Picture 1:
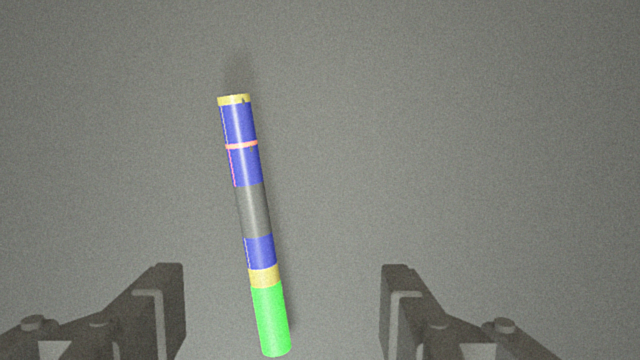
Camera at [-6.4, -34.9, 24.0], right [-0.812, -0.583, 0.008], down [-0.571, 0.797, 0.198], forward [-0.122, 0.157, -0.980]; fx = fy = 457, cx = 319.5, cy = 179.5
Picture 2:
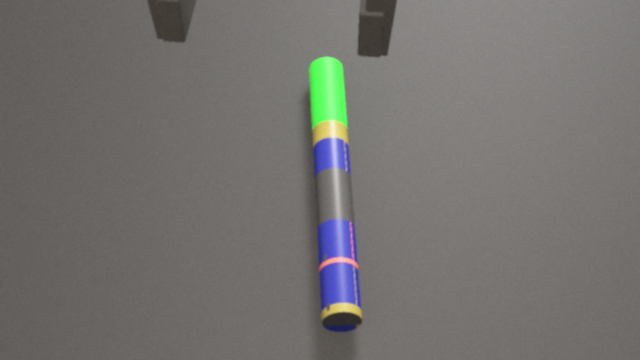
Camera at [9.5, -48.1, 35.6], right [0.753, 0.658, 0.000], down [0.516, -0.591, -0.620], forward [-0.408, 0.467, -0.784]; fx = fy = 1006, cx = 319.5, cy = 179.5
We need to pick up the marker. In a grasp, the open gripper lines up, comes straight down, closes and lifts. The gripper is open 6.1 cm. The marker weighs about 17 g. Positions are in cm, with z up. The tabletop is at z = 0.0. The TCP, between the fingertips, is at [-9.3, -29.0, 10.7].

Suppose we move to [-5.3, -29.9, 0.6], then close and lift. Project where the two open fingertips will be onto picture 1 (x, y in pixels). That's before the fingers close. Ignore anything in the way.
[182, 155] and [301, 156]

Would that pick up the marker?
Yes

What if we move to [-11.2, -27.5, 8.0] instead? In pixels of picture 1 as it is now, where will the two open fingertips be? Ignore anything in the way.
[226, 324] and [385, 324]

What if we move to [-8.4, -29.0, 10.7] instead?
[158, 283] and [354, 284]

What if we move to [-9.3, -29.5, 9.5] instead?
[202, 272] and [383, 273]

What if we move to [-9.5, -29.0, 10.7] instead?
[189, 303] and [383, 304]

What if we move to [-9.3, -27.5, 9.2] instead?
[174, 313] and [348, 314]

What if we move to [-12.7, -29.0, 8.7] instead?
[277, 324] and [444, 325]

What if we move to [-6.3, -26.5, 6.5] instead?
[118, 258] and [270, 259]

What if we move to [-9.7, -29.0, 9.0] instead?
[207, 283] and [380, 284]
